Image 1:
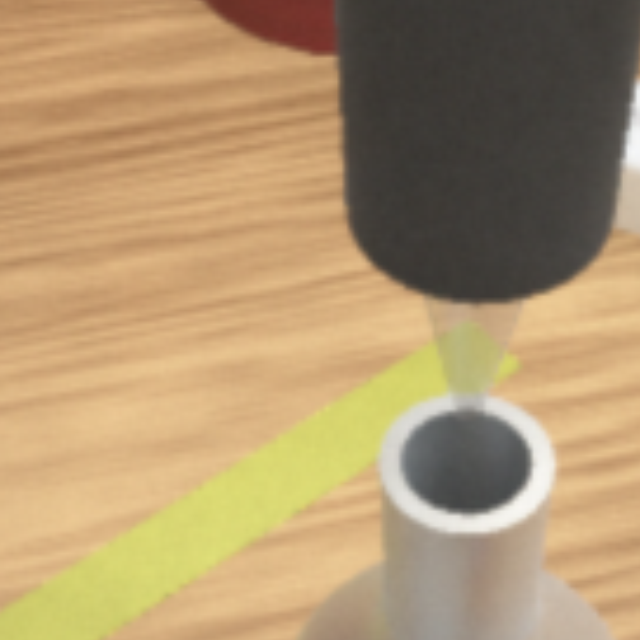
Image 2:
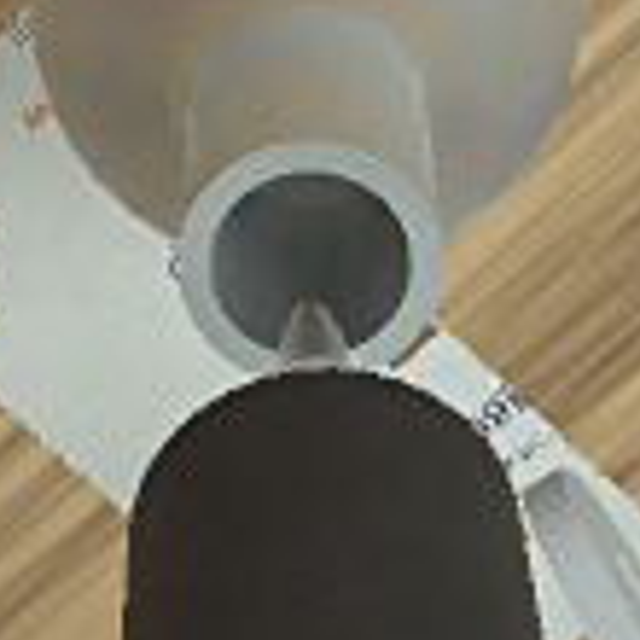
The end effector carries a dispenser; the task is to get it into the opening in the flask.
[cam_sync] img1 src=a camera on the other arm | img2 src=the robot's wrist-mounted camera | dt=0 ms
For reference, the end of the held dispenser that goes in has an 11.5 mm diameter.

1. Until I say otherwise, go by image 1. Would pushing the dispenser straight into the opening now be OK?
Yes. It's lined up and straight, so slide it straight in.
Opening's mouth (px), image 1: (466, 461)
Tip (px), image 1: (467, 410)
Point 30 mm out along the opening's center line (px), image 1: (476, 226)
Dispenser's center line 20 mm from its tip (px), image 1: (476, 255)
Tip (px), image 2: (311, 320)
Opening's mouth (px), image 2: (310, 265)
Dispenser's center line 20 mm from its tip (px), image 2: (321, 488)
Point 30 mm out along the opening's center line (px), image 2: (313, 498)
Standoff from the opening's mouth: 7.6 mm
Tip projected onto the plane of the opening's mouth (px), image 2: (310, 267)
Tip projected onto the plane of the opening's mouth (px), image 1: (465, 462)
